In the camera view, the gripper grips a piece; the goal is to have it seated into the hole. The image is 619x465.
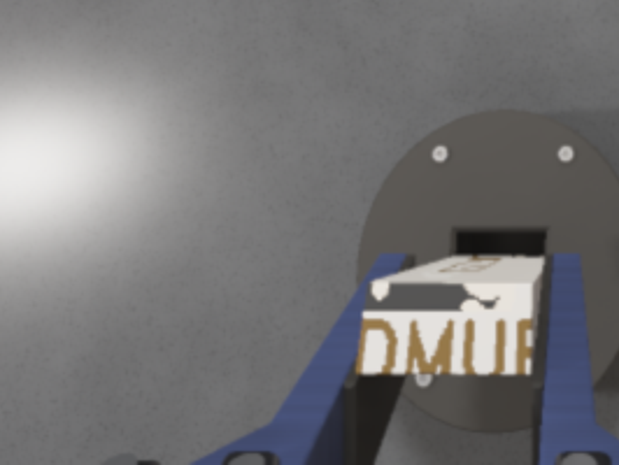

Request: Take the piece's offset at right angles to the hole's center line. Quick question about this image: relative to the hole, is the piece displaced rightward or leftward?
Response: It's displaced rightward.
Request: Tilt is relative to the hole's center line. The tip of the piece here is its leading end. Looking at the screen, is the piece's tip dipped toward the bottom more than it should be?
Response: Yes
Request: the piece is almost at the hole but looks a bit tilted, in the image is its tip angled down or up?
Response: its tip is angled down.
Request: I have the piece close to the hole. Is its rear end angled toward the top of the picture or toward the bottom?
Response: Top
